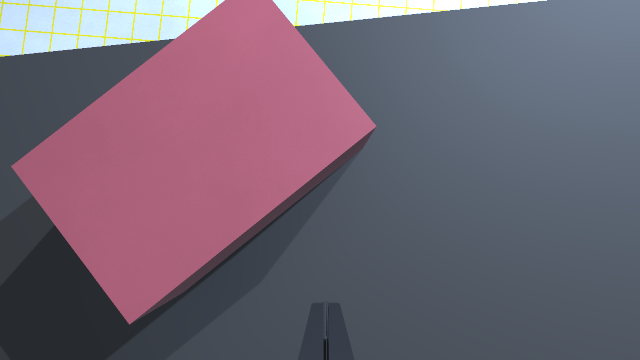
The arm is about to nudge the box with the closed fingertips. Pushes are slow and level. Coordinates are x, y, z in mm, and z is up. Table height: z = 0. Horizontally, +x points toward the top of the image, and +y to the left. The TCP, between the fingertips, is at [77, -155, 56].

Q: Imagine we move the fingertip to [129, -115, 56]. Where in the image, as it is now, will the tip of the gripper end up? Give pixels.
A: [229, 180]

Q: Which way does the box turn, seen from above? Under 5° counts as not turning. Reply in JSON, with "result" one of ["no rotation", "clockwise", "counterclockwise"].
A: {"result": "no rotation"}

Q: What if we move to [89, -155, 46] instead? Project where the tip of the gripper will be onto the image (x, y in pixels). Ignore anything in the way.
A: [325, 275]

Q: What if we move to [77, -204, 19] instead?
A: [427, 292]
